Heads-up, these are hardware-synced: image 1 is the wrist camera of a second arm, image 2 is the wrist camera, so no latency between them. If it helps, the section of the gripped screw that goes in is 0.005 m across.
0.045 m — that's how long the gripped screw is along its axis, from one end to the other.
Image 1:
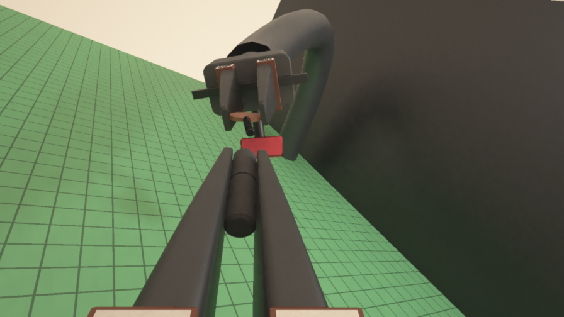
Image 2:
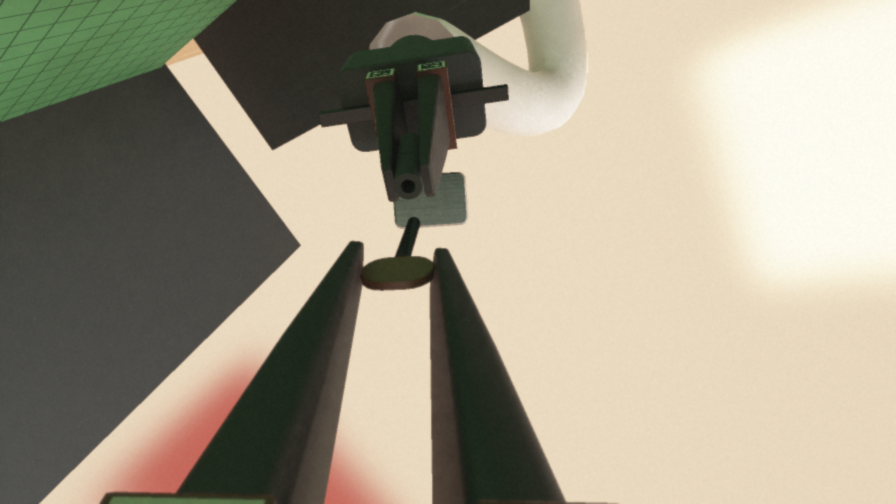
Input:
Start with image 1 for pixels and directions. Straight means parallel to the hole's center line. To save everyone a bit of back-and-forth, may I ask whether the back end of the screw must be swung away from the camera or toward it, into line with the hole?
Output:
Toward
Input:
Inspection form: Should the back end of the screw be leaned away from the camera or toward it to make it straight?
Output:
The back end should be leaned 7° toward the camera.
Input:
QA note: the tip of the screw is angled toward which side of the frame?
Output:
Right
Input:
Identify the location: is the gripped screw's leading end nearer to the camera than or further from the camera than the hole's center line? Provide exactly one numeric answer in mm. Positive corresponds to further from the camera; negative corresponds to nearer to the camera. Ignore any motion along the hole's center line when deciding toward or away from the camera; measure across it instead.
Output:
-3.4
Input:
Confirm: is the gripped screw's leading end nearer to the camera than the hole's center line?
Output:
Yes
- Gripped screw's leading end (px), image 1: x=250, y=132
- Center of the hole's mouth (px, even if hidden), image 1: x=244, y=158
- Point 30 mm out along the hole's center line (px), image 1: x=246, y=133
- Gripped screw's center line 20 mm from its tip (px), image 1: x=247, y=123
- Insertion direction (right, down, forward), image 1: [0.08, 0.49, -0.87]
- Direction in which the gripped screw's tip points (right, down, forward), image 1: [0.18, 0.37, -0.91]
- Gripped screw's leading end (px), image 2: x=414, y=222
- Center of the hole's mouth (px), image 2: x=408, y=186
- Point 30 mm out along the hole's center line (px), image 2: x=405, y=223
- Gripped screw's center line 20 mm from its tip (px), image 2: x=406, y=246
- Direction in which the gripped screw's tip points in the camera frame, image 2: [0.06, -0.45, 0.89]
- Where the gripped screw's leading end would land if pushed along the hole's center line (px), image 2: x=415, y=193
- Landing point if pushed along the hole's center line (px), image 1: x=249, y=152
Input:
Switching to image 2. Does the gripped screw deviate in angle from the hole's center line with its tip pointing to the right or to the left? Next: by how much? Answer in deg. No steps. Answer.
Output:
7° right
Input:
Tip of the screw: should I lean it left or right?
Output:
Left.
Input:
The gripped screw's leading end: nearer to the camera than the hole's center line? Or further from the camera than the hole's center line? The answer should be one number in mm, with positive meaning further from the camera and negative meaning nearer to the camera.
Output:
2.9
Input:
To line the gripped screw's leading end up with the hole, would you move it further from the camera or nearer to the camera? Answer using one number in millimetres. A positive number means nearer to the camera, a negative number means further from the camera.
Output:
2.9
